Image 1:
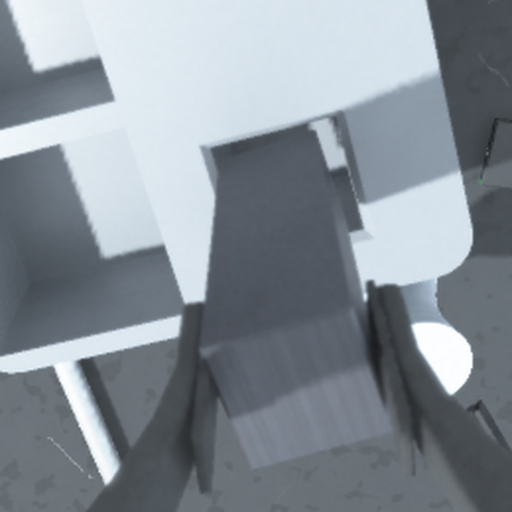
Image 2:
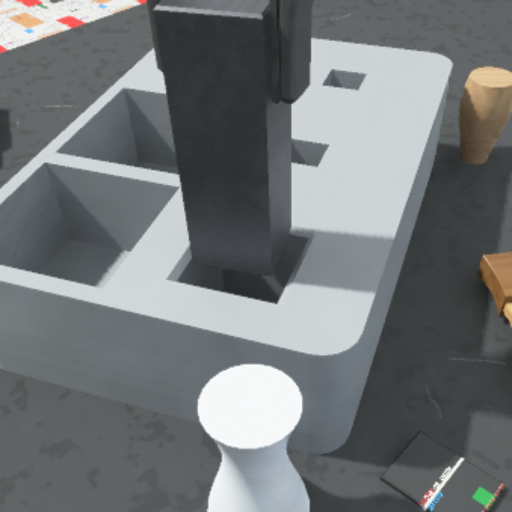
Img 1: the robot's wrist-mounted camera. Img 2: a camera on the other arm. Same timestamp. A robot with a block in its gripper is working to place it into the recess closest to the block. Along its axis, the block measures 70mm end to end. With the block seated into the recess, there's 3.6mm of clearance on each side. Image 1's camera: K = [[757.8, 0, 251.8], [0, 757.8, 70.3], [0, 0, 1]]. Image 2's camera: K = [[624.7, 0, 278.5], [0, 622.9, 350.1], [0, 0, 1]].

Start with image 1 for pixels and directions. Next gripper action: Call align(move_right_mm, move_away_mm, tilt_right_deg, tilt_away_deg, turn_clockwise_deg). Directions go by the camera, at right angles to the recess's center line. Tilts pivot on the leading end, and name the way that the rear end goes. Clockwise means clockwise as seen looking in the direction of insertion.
align(1.3, 2.1, 0, 0, 4)

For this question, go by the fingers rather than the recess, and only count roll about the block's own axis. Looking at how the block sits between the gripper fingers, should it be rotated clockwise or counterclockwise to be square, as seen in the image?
Clockwise

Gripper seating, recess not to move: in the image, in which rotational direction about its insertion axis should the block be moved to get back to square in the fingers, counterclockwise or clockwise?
Clockwise
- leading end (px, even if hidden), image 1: (282, 187)
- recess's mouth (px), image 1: (289, 192)
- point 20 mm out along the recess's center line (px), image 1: (293, 234)
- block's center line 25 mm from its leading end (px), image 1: (287, 241)
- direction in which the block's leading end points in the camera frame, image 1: [0.00, -0.30, 0.95]
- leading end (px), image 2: (243, 246)
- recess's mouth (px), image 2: (244, 254)
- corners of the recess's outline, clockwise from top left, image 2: (216, 214), (309, 232), (277, 299), (175, 276)
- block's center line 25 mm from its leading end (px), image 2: (238, 172)
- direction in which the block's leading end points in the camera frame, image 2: [0.02, 0.66, 0.75]
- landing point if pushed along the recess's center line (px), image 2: (244, 248)
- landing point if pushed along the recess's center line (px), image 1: (282, 185)

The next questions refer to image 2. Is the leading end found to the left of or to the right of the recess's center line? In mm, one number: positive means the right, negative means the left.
0
